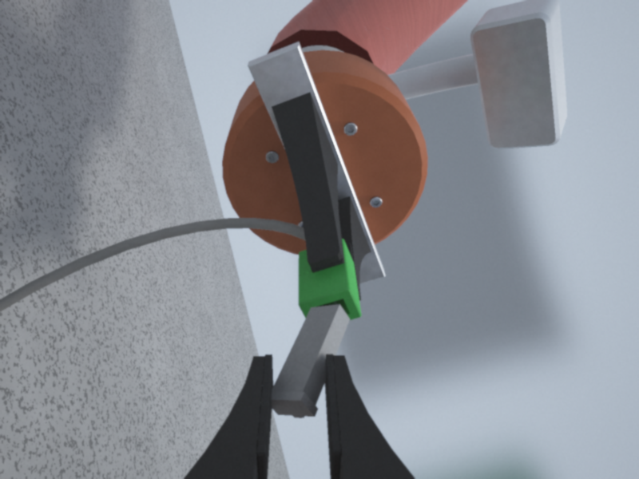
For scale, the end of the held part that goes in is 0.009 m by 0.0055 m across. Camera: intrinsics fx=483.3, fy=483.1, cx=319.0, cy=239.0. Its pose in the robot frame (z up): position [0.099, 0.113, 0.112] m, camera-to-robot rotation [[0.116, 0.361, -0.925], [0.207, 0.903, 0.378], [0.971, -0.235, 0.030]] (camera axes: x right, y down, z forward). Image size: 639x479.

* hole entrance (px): (330, 311)
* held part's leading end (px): (330, 312)
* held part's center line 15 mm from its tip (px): (309, 360)
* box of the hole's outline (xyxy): [310, 298, 350, 323]
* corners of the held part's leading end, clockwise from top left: (311, 306), (340, 303), (350, 318), (321, 320)
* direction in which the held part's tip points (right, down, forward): [0.34, -0.65, 0.68]
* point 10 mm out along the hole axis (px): (332, 338)
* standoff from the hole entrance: 7.0 mm
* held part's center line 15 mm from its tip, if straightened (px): (334, 357)
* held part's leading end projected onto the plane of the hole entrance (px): (329, 294)

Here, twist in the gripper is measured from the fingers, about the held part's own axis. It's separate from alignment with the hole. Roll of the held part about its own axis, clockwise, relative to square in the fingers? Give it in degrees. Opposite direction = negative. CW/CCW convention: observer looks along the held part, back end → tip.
-33

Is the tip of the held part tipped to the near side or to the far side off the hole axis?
near side

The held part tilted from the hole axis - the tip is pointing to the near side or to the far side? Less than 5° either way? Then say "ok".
near side

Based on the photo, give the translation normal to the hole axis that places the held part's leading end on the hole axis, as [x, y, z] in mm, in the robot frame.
[-1.4, 5.9, -0.7]

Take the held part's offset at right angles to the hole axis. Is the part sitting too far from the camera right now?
No

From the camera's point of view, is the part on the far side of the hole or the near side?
The near side

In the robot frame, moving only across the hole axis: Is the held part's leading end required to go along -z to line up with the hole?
yes

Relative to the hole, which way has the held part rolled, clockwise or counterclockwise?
counterclockwise

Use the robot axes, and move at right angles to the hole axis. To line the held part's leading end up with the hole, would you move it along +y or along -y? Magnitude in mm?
5.9 mm +y

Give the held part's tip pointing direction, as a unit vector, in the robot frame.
[-0.82, -0.26, 0.51]
